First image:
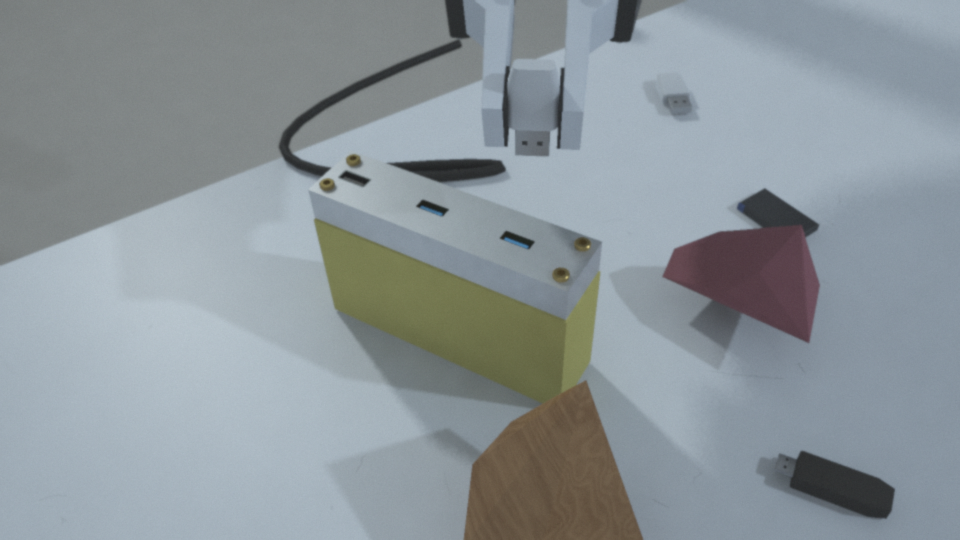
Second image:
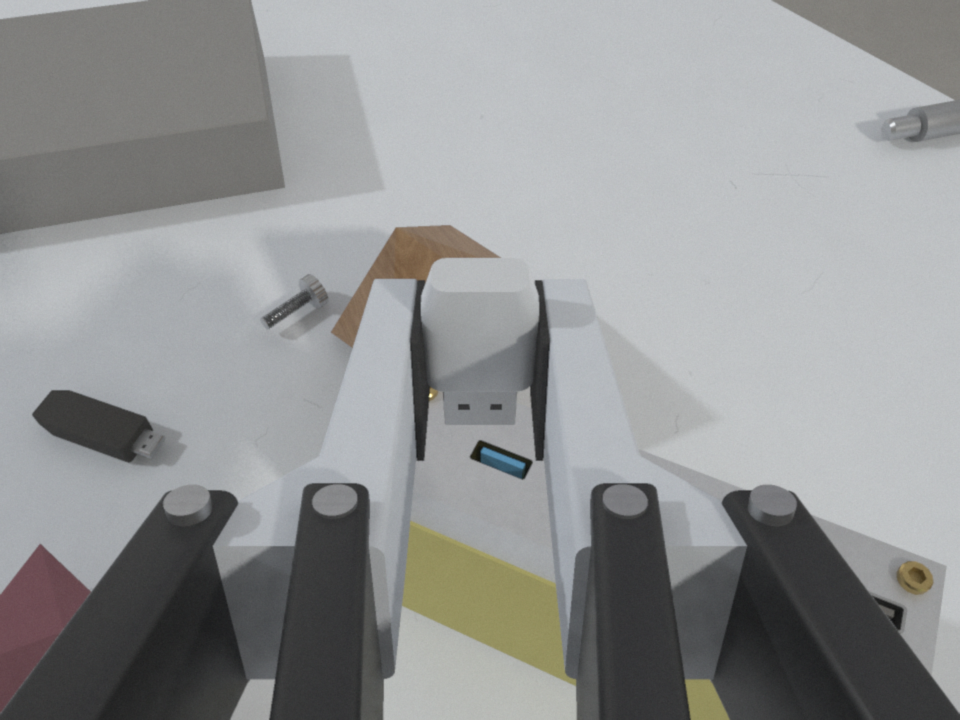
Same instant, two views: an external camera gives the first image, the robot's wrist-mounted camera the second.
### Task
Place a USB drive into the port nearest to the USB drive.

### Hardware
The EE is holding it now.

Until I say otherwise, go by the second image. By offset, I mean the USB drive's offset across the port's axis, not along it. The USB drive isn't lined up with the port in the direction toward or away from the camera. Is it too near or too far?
Too near
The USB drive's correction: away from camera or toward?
Away from the camera.
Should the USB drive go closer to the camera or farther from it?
Farther
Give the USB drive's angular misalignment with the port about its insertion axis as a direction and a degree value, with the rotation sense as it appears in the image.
anticlockwise 25 deg
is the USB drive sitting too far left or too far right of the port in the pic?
too far left
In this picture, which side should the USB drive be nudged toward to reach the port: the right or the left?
It should be nudged toward the right.
